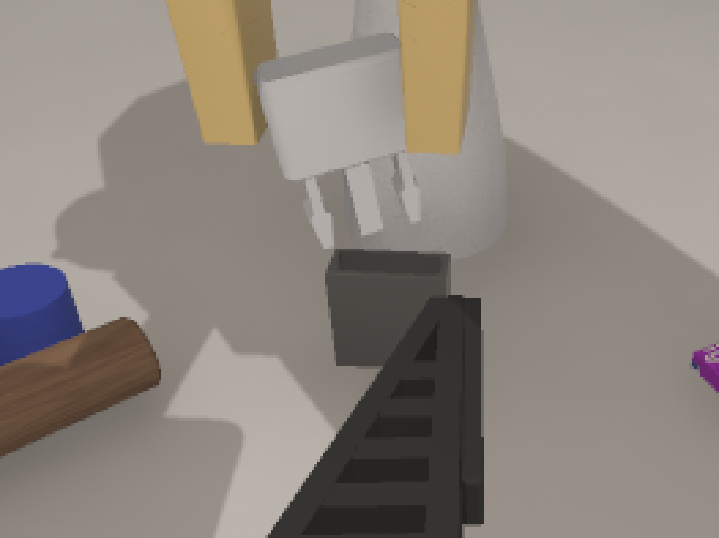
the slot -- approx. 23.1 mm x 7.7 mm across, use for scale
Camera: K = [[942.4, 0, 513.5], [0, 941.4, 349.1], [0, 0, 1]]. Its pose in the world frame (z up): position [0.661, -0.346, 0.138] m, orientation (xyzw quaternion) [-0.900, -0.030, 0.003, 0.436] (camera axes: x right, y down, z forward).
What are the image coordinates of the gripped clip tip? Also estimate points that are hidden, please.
(368, 225)

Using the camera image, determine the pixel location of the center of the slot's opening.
(388, 262)

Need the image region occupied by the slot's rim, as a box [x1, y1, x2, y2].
[332, 250, 443, 275]

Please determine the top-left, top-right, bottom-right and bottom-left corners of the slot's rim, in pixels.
(339, 250), (443, 255), (439, 275), (332, 269)

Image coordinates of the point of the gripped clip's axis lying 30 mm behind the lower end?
(335, 86)

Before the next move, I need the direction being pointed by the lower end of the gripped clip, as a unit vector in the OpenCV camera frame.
[0.09, 0.72, 0.69]

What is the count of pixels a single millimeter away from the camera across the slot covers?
2.5

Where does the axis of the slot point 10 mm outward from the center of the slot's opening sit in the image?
(385, 222)

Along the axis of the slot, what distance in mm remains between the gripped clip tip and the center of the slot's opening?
16.5 mm

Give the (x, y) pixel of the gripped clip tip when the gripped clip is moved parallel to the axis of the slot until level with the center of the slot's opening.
(374, 294)

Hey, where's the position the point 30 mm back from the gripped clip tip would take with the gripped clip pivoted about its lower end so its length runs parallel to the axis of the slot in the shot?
(356, 78)

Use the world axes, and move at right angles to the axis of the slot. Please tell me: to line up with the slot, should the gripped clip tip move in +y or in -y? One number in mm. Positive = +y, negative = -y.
12.2

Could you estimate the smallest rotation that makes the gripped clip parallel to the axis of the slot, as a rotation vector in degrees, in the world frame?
[-6, 6, 0]

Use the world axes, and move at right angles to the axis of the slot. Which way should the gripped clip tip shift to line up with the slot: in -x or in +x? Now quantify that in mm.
+x, 0.9 mm

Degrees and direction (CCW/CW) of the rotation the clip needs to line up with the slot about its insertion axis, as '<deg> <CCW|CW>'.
24 CW

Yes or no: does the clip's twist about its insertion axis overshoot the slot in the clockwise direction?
No

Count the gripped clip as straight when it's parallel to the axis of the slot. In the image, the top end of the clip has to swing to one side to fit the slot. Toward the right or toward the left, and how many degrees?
Toward the right, 7°

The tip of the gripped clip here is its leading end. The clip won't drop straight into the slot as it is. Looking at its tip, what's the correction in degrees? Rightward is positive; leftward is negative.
-7°

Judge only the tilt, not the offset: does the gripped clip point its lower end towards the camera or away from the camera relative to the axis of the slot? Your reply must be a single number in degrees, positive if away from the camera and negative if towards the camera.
4

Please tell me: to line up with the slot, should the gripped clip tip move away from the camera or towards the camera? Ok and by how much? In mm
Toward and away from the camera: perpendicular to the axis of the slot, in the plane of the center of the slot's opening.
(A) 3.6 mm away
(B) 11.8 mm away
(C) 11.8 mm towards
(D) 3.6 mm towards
B

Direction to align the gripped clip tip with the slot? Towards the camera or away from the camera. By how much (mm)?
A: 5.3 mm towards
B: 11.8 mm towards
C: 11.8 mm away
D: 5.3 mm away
C

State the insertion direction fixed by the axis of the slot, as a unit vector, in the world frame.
[0.00, 0.00, -1.00]

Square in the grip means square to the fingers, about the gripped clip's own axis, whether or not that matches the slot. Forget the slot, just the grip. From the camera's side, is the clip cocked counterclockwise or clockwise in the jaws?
counterclockwise

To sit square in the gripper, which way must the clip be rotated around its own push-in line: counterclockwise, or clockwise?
It must be rotated clockwise, by 25 degrees.

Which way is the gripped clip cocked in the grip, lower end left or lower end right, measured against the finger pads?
right

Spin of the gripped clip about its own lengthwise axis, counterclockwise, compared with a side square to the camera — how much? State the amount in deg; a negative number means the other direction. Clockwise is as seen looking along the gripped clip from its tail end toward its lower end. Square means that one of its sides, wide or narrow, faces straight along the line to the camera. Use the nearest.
7
